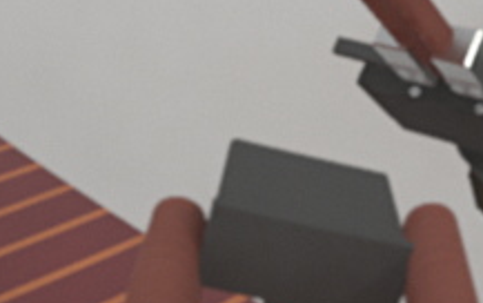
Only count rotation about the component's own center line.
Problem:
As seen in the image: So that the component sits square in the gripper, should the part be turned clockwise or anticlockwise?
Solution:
Anticlockwise
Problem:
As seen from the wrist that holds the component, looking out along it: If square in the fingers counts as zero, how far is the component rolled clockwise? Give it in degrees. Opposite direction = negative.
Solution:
13
